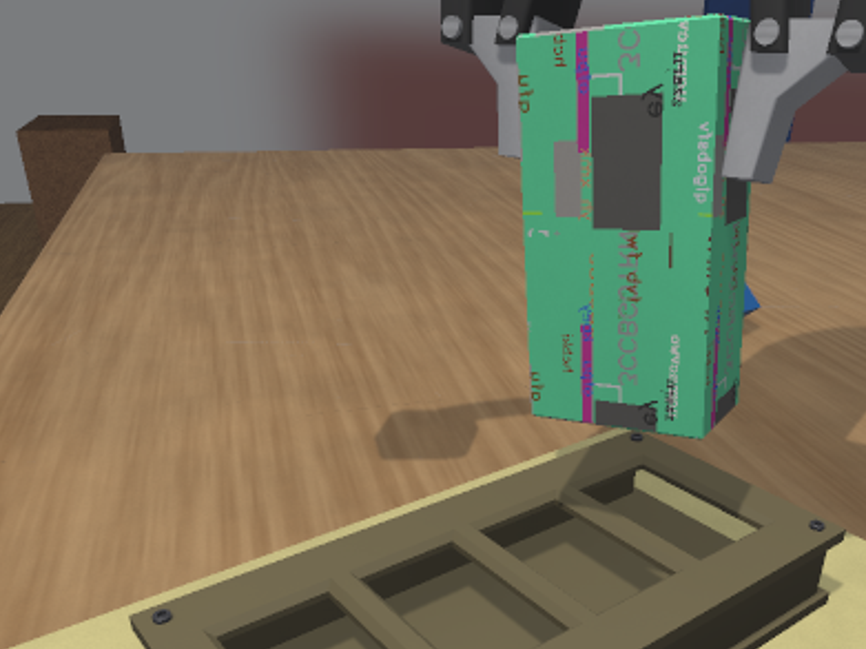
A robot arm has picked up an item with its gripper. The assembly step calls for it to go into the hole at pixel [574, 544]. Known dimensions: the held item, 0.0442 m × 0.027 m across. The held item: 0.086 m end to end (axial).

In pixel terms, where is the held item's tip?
[634, 411]

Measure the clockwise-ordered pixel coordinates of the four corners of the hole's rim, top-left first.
[478, 524], [555, 493], [677, 566], [597, 607]

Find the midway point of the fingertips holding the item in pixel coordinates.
[630, 169]

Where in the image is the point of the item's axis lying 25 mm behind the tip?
[635, 312]

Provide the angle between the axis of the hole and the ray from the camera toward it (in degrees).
57

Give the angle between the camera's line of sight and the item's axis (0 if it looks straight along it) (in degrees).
71

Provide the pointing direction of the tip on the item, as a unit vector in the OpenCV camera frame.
[0.05, 0.92, 0.39]

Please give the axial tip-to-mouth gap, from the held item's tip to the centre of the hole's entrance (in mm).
32.9

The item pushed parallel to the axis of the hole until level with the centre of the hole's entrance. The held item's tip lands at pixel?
[622, 522]

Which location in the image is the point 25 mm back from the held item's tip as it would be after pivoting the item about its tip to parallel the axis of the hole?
[645, 314]

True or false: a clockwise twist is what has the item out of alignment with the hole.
False

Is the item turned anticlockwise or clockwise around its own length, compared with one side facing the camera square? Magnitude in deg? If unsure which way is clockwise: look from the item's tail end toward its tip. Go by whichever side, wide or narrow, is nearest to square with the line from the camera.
23° clockwise

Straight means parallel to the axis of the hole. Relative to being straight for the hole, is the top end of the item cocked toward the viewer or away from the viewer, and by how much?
Away from the viewer, 5°

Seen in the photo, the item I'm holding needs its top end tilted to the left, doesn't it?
No

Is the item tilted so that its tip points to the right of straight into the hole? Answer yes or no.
yes

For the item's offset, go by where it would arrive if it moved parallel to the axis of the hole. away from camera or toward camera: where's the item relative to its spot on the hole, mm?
away from camera, 13.3 mm

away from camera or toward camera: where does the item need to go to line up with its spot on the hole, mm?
toward camera, 13.3 mm
